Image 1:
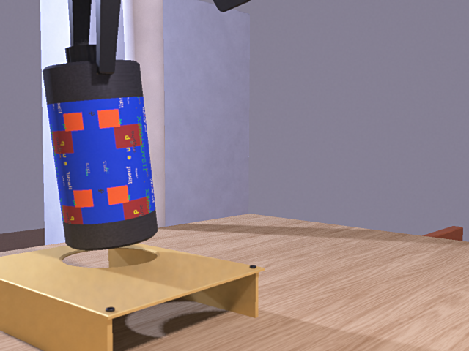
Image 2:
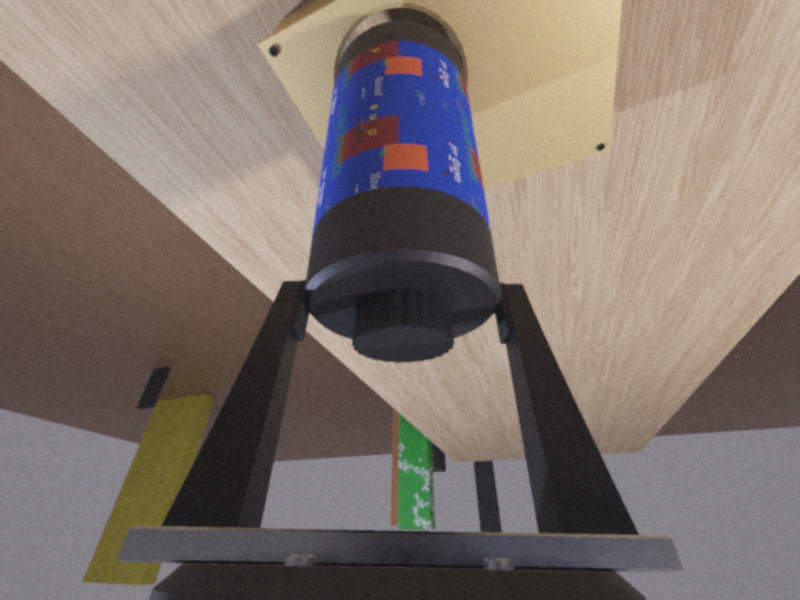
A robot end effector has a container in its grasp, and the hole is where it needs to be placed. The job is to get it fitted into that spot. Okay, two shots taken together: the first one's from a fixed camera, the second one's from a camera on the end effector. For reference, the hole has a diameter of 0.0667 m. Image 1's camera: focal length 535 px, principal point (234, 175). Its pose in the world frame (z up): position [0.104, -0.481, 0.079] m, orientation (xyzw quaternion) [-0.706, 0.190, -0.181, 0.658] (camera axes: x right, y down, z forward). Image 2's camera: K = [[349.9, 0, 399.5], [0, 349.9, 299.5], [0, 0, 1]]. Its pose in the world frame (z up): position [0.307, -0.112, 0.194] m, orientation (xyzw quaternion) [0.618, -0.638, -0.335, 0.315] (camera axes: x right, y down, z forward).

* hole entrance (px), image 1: (110, 255)
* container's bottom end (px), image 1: (112, 238)
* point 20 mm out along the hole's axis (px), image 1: (110, 228)
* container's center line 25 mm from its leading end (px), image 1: (108, 204)
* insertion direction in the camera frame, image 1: [-0.01, 1.00, 0.07]
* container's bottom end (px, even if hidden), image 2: (400, 94)
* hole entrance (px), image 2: (400, 86)
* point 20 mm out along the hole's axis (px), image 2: (400, 105)
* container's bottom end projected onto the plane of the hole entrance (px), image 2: (400, 82)
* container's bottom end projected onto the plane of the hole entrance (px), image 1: (113, 255)
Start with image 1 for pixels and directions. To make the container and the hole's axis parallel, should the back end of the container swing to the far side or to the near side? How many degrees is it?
3° to the far side
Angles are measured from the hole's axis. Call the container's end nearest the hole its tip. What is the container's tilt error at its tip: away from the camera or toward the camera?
The tip is off by 3° away from the camera.
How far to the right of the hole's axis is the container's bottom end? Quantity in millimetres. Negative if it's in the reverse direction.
1.8
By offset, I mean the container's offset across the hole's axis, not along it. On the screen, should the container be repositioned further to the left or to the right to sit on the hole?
It should be repositioned further to the left.
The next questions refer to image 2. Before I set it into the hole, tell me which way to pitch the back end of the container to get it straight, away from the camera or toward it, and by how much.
Toward the camera by 7°
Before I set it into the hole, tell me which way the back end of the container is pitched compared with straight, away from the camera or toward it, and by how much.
Away from the camera by 7°
